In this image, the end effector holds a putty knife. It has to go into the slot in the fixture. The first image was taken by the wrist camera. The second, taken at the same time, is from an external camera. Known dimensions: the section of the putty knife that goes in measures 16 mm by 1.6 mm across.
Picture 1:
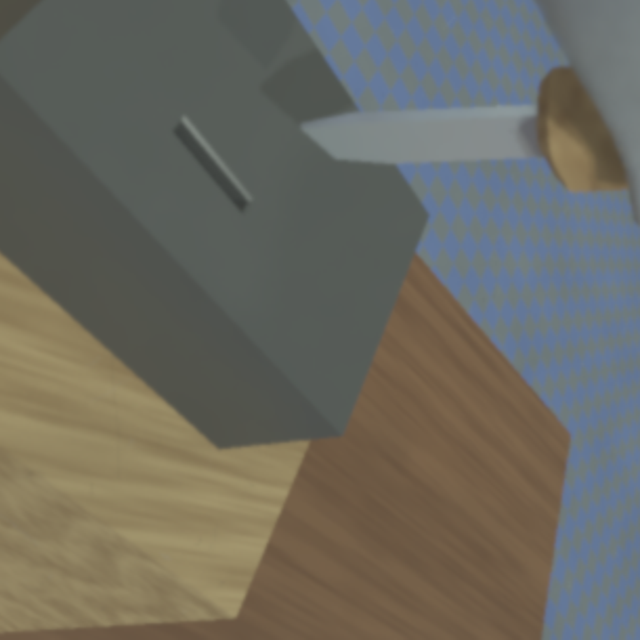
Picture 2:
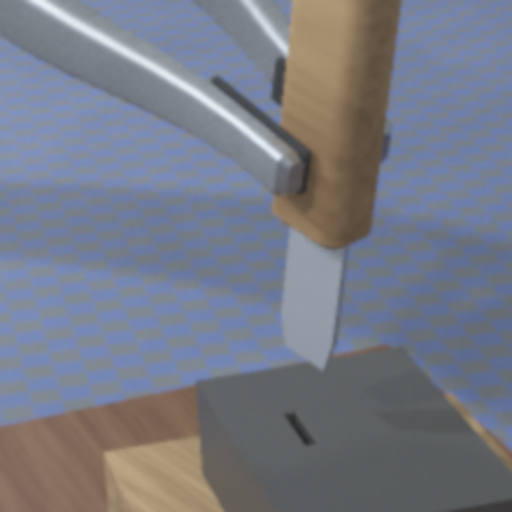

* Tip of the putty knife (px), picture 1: [319, 141]
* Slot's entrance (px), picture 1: [215, 167]
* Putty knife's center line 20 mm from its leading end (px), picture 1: [454, 136]
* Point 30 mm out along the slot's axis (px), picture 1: [392, 134]
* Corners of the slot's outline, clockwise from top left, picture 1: [184, 119], [251, 200], [244, 212], [175, 131]
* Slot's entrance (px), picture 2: [300, 427]
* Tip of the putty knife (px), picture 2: [305, 357]
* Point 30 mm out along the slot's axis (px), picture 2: [295, 304]
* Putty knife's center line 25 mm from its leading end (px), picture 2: [316, 262]
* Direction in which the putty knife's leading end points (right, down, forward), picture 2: [-0.09, 0.80, 0.60]
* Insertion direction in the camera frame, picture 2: [0.05, 0.90, 0.43]
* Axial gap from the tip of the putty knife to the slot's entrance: 0.0171 m
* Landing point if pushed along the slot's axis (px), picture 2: [308, 427]
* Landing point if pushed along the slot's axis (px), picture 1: [221, 160]
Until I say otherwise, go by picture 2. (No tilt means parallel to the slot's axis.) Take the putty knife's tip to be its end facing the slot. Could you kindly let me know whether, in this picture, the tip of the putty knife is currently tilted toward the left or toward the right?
The tip is tilted toward the left.
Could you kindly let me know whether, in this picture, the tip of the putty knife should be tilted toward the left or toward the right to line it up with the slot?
The tip should be tilted toward the right.
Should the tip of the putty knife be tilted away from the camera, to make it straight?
No
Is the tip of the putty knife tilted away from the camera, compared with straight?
Yes
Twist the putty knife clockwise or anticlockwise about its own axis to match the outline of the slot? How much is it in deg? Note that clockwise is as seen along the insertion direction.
27 degrees clockwise
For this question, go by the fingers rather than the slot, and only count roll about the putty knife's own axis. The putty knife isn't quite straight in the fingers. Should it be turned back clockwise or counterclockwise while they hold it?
It should be turned back clockwise, 6 degrees.
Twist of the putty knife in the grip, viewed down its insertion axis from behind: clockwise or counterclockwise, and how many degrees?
Counterclockwise 6°
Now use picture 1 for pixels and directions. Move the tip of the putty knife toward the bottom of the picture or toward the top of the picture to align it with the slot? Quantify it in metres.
0.0009 m down
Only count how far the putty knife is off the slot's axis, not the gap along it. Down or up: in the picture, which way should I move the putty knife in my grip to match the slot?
down
